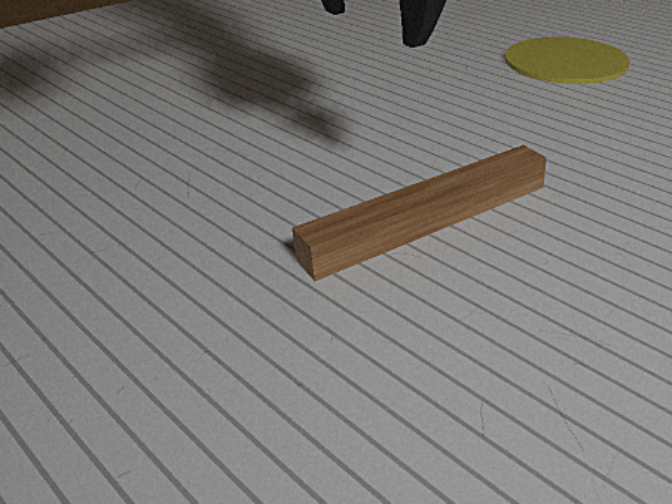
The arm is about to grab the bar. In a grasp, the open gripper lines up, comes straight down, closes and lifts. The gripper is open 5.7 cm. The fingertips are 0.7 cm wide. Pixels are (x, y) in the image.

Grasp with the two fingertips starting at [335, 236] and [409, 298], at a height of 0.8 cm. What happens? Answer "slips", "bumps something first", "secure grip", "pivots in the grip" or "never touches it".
bumps something first
